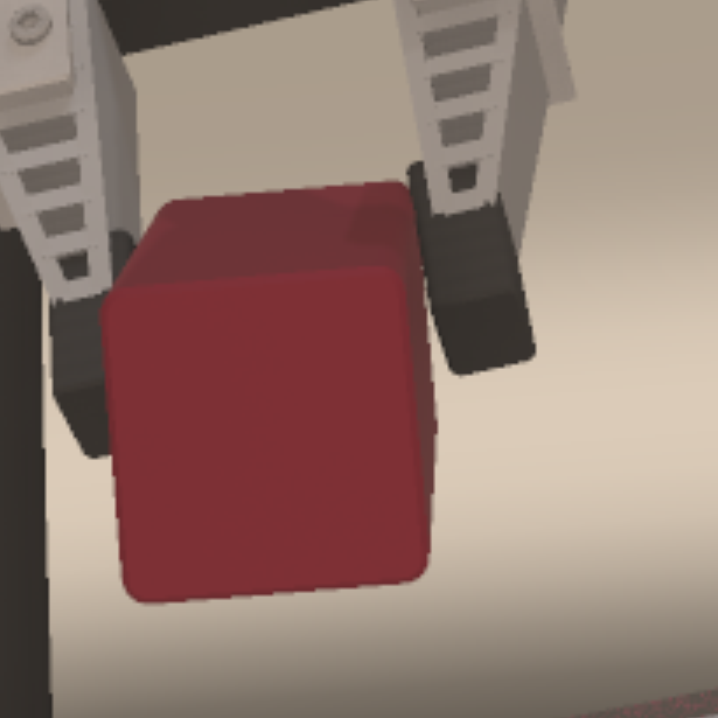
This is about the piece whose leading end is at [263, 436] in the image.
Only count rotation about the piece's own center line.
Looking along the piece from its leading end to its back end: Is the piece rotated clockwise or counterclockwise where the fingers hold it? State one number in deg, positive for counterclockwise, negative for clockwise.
-7.6
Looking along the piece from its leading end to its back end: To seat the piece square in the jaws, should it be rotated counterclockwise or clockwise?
Counterclockwise
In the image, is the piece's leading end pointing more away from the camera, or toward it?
Toward
